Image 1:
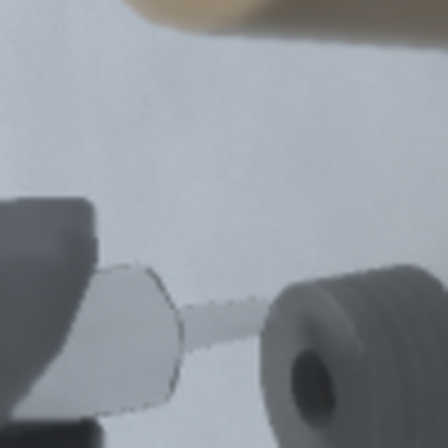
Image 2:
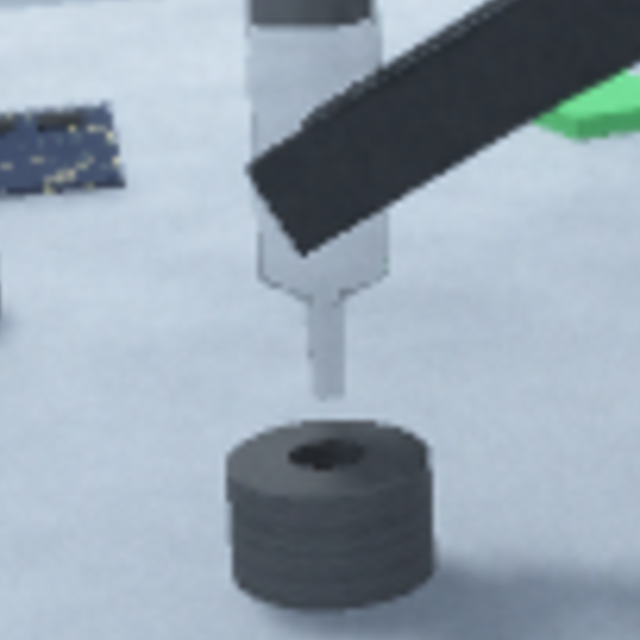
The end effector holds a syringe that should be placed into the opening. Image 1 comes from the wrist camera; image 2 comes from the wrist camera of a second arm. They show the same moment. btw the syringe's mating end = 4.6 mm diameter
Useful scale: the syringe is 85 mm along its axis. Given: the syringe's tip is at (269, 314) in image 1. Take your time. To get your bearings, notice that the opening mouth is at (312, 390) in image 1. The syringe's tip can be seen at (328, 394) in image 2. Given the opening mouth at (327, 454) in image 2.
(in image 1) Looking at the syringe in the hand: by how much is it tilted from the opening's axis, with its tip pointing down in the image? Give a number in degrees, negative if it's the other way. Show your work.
Tip at (269, 314)
20 mm back along its center line: (89, 343)
If it were straight, that would be at (89, 347)
The difference has a component of 3.6 px up in the image
At about 10.52 px/mm, that's 3.6 / 10.52 = 0.3 mm
Its back end leans asin(0.3 / 20) = 1° that way, so its tip points down in the image
Answer: 1

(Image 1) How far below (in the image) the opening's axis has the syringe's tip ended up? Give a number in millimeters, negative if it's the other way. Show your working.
Tip at (269, 314), opening at (312, 390)
Gap along the axis ≈ 3.8 mm
Pushed straight in, it lands at (301, 309)
Its miss has a component of 82.2 px up in the image
Scale that way ≈ 9.95 px/mm
Offset = 82.2 / 9.95 = 8.3 mm
Answer: -8.3
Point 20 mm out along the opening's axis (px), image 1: (136, 426)
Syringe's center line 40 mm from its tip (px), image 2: (312, 35)
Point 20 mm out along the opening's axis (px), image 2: (316, 275)
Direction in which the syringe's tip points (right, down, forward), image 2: [0.04, 0.97, 0.25]
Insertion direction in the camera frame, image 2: [0.06, 0.96, 0.27]
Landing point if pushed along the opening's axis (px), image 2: (330, 426)

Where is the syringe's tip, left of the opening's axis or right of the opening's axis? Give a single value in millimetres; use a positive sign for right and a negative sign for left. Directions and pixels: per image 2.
0.5
